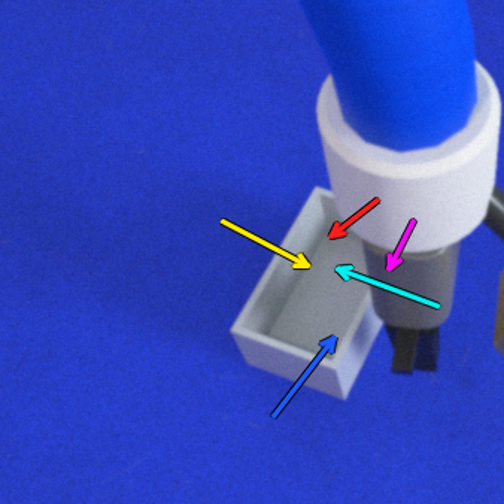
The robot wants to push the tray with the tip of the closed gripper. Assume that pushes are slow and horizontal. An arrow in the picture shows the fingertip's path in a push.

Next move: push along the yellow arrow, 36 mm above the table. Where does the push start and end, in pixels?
From (222, 221) to (307, 265)

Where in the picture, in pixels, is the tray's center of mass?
(331, 294)

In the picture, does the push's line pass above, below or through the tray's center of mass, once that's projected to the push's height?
Through it

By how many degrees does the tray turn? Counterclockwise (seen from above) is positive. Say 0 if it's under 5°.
0
